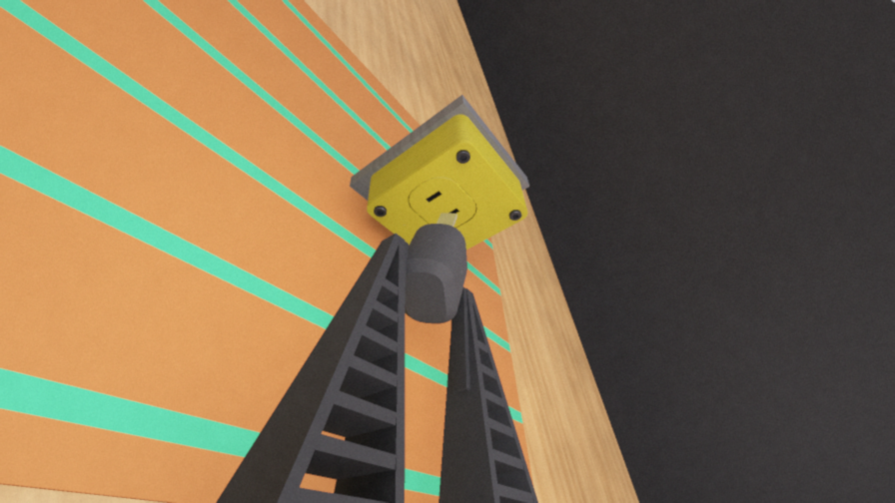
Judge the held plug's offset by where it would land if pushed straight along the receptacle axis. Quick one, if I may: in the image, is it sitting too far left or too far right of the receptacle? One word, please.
right

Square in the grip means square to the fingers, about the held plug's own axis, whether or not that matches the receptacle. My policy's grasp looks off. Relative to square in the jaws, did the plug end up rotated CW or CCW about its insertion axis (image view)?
CW

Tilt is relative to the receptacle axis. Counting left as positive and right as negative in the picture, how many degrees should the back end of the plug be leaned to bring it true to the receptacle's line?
-12.5°

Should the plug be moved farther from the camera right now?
Yes

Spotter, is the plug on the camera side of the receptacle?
Yes

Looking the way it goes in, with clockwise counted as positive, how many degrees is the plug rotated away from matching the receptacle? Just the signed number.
+31.3

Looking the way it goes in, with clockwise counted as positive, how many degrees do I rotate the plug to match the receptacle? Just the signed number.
-31.3

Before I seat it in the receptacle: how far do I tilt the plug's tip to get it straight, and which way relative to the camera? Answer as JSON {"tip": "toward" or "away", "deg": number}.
{"tip": "toward", "deg": 16.7}

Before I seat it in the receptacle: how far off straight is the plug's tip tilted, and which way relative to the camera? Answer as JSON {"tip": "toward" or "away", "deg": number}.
{"tip": "away", "deg": 16.7}
